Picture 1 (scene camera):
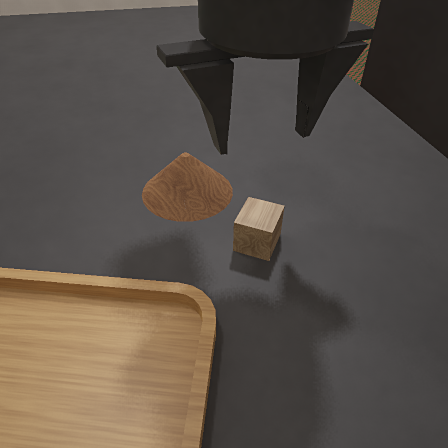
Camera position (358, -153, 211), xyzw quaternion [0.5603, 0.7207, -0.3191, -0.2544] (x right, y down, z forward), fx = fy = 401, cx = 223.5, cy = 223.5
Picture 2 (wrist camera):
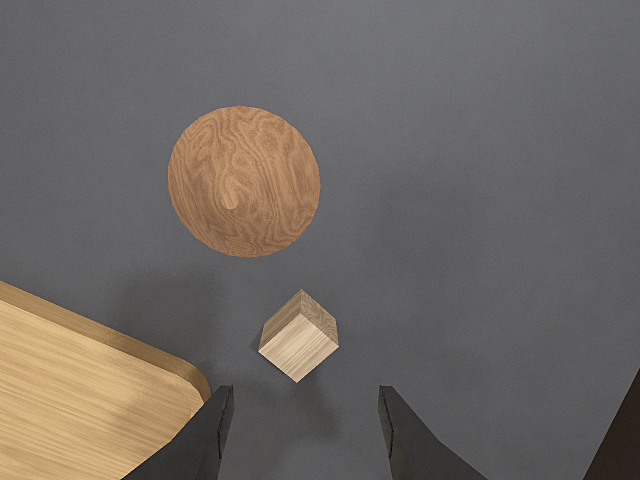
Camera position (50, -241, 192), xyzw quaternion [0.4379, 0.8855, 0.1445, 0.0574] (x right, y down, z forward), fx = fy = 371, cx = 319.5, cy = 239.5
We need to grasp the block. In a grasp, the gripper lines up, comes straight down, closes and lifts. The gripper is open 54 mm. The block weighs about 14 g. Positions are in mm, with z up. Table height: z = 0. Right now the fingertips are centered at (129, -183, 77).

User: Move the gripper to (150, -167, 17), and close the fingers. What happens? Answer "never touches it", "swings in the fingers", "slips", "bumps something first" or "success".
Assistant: slips

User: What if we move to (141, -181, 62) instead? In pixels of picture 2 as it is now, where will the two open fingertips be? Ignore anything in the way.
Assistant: (227, 392) and (356, 392)

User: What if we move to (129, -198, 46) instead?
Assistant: (218, 330) and (340, 331)
